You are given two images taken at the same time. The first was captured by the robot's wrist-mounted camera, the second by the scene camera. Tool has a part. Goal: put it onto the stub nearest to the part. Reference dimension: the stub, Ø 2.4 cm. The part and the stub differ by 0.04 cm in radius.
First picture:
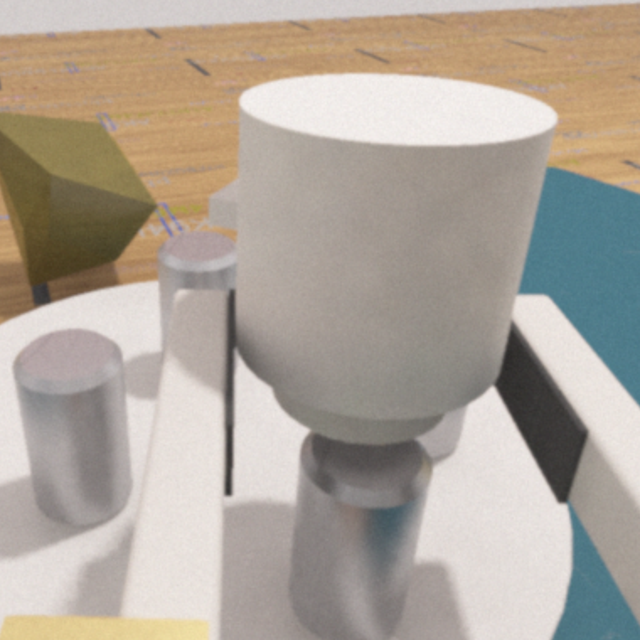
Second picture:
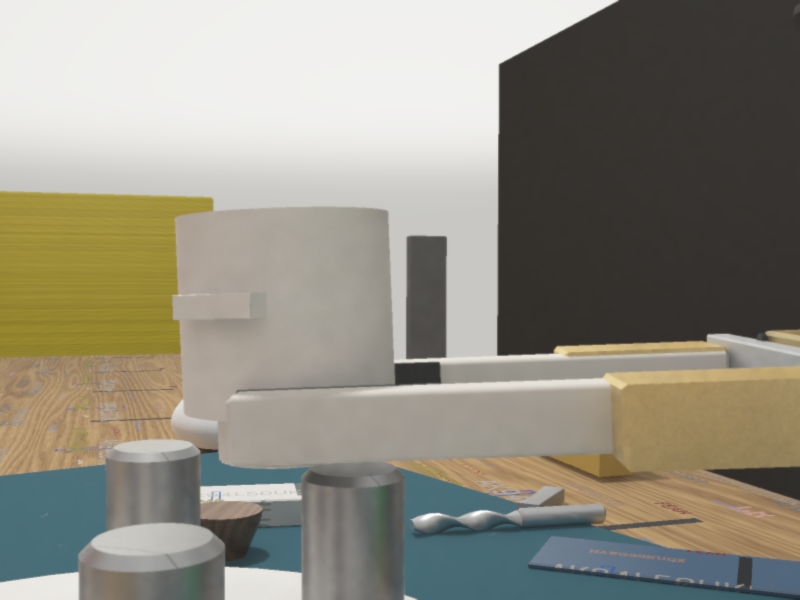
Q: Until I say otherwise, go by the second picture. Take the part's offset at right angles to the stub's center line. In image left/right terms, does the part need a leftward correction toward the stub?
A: No
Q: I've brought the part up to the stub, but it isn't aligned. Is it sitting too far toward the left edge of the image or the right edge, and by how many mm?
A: The left edge, 13.9 mm
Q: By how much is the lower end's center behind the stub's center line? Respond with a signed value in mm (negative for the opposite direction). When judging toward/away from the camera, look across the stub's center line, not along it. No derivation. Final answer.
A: 1.7
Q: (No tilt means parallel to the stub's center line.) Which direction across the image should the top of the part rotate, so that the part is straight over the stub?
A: Right
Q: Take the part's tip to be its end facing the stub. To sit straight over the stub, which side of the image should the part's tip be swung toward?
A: Left
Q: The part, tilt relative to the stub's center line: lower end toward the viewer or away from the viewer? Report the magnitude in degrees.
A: 0°
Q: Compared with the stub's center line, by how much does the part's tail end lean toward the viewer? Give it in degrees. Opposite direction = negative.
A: 0
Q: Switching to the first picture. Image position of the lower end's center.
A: [357, 389]
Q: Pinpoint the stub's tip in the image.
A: [366, 450]
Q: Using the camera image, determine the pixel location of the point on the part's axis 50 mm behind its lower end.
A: [387, 137]
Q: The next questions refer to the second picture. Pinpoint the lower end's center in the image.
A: [293, 454]
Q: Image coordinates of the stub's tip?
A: [353, 467]
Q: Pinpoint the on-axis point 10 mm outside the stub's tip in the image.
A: [353, 424]
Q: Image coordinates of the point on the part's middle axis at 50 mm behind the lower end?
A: [284, 239]
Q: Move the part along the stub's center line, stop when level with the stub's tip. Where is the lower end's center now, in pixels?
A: [293, 467]
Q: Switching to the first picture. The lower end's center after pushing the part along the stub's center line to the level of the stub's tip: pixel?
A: [356, 401]
